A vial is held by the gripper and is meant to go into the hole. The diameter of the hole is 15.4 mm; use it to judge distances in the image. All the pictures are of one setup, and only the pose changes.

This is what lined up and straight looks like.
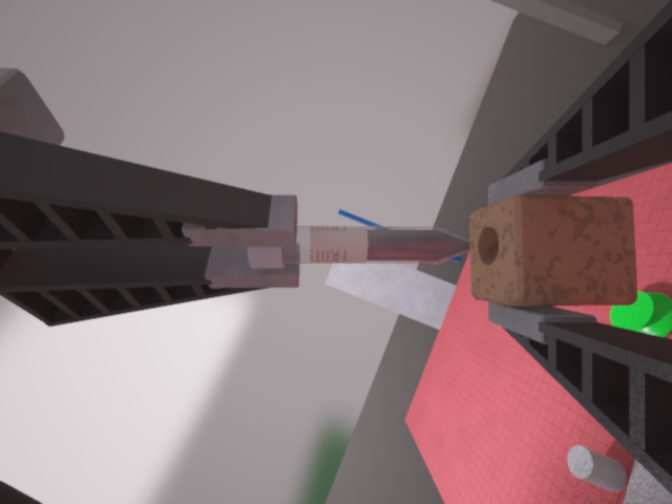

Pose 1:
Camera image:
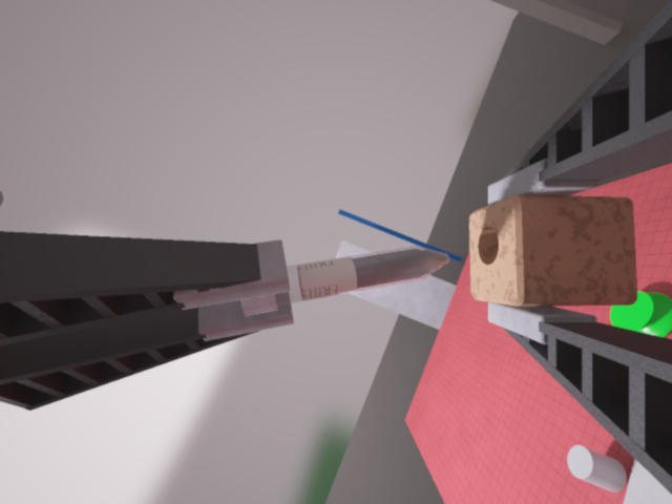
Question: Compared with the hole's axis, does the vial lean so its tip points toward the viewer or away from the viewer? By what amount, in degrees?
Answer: Away, 7 degrees
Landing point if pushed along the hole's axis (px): [475, 258]

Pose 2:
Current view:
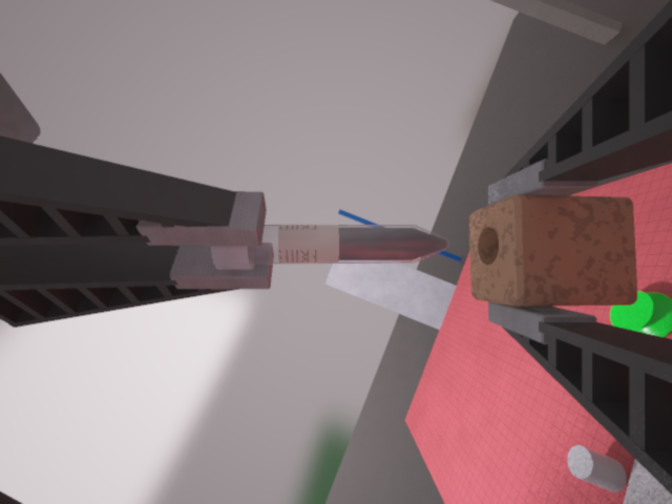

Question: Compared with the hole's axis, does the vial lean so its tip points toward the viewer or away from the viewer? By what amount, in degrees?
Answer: 0 degrees
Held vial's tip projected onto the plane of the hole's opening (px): [494, 244]

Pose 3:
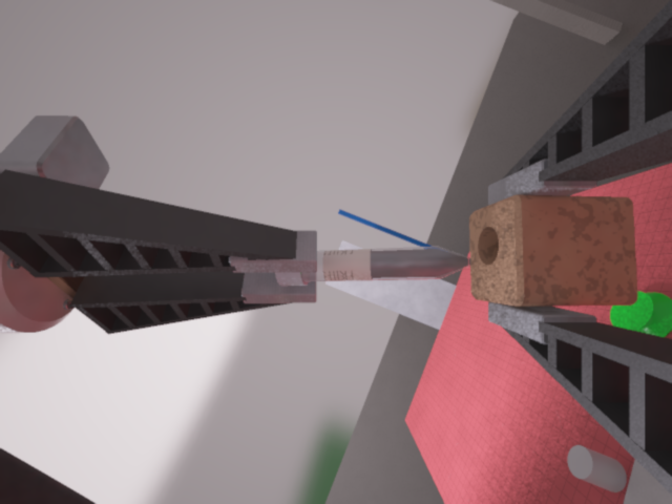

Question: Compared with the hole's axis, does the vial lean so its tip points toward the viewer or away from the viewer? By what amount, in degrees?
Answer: Toward, 15 degrees
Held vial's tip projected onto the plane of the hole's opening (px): [475, 261]

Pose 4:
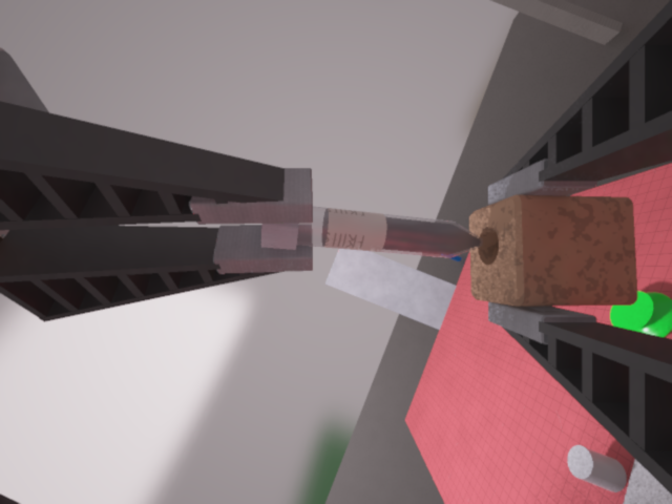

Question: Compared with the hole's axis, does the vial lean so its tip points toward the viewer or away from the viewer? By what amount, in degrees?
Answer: Away, 6 degrees
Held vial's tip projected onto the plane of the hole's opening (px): [486, 242]

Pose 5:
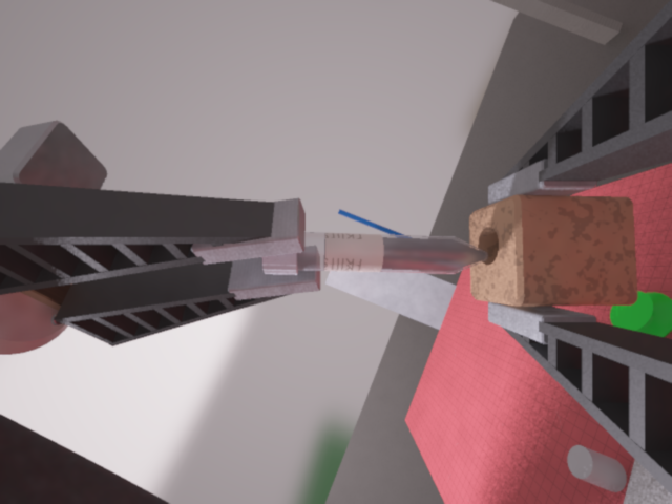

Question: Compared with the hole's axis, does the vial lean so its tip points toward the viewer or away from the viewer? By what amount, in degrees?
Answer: 0 degrees
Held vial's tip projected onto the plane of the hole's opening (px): [490, 256]

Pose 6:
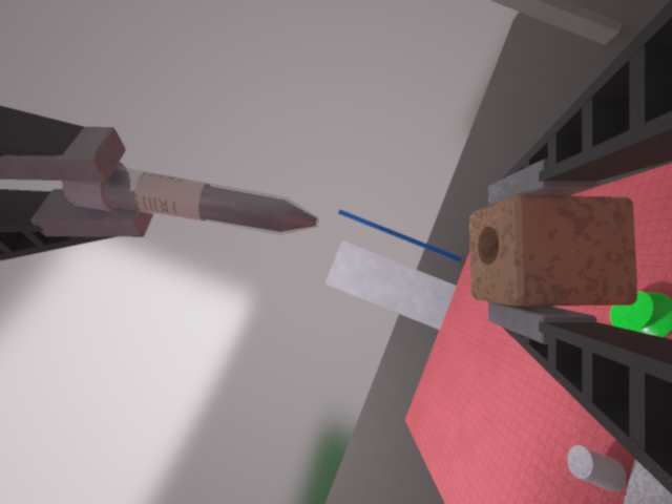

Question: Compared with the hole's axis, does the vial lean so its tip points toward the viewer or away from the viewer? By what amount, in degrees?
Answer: Away, 2 degrees
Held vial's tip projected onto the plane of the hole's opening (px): [488, 224]

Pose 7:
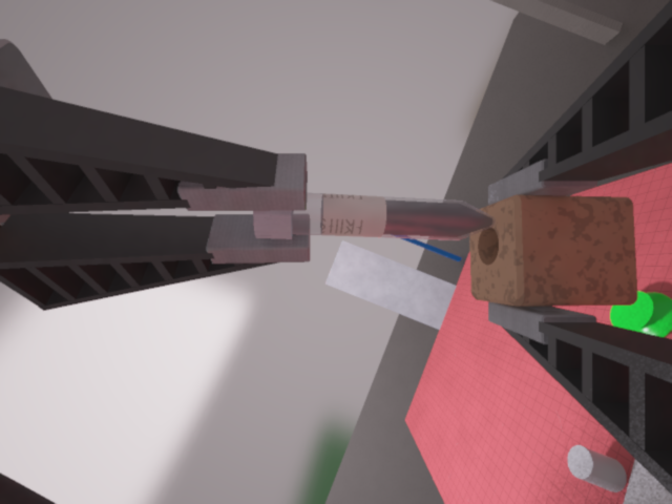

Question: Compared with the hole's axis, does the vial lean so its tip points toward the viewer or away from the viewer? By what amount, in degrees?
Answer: Away, 2 degrees
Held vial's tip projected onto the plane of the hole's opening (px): [501, 222]
